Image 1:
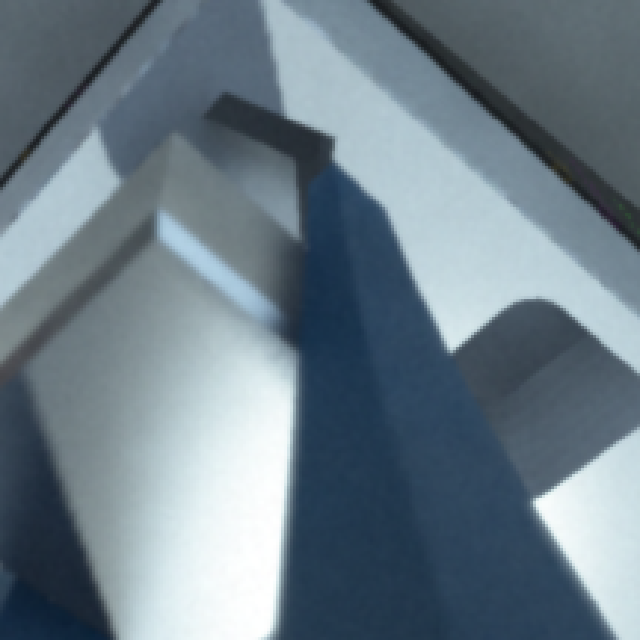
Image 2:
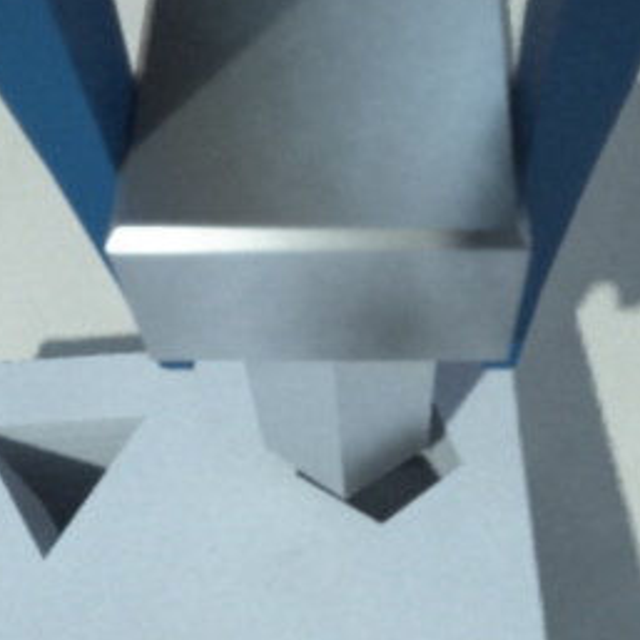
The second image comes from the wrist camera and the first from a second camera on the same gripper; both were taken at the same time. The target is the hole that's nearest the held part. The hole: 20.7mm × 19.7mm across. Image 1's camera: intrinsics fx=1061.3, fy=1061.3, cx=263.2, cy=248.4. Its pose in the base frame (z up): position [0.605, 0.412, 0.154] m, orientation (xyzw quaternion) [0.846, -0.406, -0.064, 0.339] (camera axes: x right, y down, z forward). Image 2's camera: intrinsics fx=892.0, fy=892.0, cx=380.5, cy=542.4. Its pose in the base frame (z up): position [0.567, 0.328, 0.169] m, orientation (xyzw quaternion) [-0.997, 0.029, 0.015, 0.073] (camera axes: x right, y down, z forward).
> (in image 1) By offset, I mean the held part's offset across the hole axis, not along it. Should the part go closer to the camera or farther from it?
Closer
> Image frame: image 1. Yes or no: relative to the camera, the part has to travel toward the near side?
Yes
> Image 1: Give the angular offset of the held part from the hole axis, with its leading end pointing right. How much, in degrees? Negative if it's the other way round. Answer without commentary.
-1
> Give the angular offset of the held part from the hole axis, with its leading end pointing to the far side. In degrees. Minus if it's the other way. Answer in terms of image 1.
2
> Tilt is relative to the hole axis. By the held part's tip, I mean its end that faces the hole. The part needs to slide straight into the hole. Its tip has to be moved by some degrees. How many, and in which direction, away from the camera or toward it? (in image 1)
2 degrees, toward the camera.
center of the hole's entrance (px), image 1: (248, 183)
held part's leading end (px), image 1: (208, 201)
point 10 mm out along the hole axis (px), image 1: (243, 226)
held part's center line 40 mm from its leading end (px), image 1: (182, 422)
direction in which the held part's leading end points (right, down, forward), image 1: [0.00, -0.45, 0.89]
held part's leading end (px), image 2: (346, 424)
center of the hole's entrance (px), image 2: (377, 445)
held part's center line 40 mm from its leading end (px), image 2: (328, 168)
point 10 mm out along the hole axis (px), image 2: (373, 401)
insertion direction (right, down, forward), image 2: [0.05, 0.40, 0.92]
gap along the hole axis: 1.8 mm
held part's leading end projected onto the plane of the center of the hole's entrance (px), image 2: (347, 431)
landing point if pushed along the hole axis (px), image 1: (210, 193)
